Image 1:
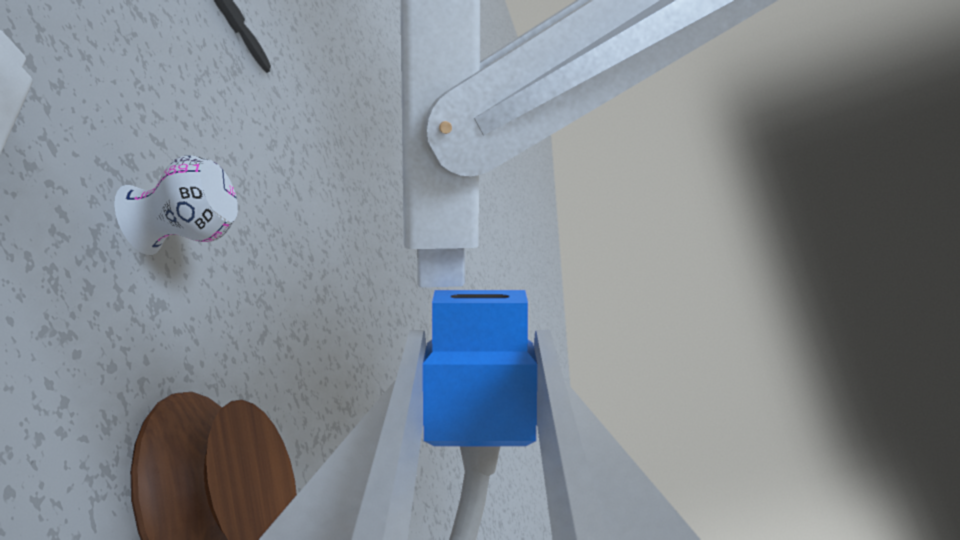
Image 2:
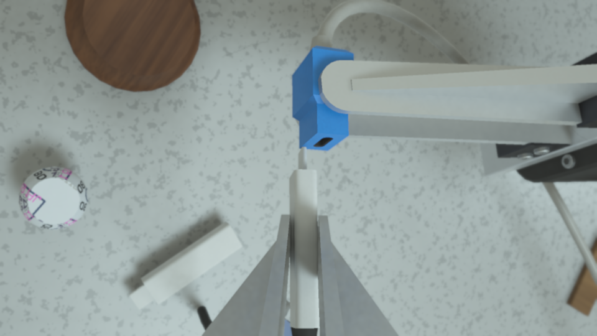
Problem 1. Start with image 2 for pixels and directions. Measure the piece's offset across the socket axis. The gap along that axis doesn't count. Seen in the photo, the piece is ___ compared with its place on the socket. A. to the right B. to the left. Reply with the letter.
B
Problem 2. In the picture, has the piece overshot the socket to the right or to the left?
It has overshot to the left.
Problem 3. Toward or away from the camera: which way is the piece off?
Away from the camera
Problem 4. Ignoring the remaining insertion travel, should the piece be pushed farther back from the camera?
No.
